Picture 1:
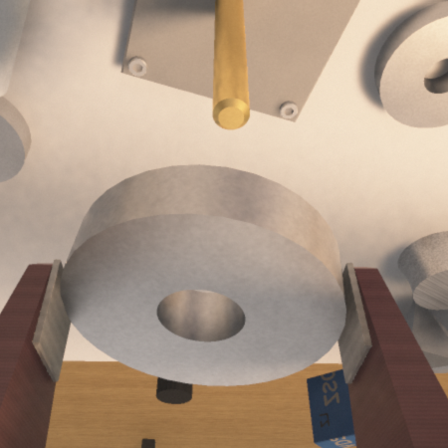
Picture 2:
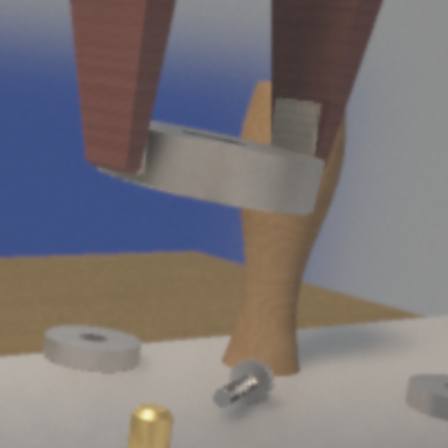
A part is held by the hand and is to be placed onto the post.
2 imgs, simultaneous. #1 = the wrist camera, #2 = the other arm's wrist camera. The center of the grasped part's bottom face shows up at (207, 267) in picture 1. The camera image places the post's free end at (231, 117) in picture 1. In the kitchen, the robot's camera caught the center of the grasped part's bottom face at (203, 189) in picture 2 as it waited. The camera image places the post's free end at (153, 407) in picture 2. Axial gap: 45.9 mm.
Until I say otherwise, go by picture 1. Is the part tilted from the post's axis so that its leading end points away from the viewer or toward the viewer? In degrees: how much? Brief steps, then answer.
If it were straight, the part would be seen about 52° from end-on
It's seen about 50° from end-on
Its tail end leans 52 - 50 = 2° toward the viewer, so its leading end points away from the viewer
Answer: 2° away

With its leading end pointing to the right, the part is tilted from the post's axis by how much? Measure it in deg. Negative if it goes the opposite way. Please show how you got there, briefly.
Leading end at (207, 267)
10 mm back along its center line: (201, 315)
If it were straight, that would be at (206, 317)
The difference has a component of 4.9 px to the left
At about 6.35 px/mm, that's 4.9 / 6.35 = 0.8 mm
Its tail end leans asin(0.8 / 10) = 5° that way, so its leading end points to the right
Answer: 5

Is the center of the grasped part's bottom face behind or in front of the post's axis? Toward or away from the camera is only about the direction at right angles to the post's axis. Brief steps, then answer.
Picture 1: leading end at (207, 267), post at (231, 117)
Picture 2: leading end at (203, 189), post at (153, 407)
Let g be the gap along the axis, d the offset away from picture 1's camera, and s the offset to the right in picture 1
s ≈ -4.6 mm
In picture 1 it looks 24.8 mm out along the axis: 0.57 g + 0.82 d + 0.03 s = 24.8
In picture 2 it looks 44.6 mm out along the axis: 0.96 g + 0.2 d - 0.19 s = 44.6
Solving: g = 45.9 mm, d = -1.5 mm
Answer: in front

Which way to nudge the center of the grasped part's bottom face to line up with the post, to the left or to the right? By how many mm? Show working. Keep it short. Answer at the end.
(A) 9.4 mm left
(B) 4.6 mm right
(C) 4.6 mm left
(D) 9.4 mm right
Leading end at (207, 267), post at (231, 117)
Gap along the axis ≈ 45.9 mm
Pushed straight on, it lands at (211, 111)
Its miss has a component of 19.6 px to the left
Scale that way ≈ 4.27 px/mm
Offset = 19.6 / 4.27 = 4.6 mm
Answer: B
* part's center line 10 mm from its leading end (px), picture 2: (214, 139)
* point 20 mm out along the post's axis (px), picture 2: (165, 314)
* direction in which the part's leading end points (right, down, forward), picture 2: [-0.20, 0.95, 0.24]
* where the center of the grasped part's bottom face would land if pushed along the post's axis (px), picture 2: (175, 407)
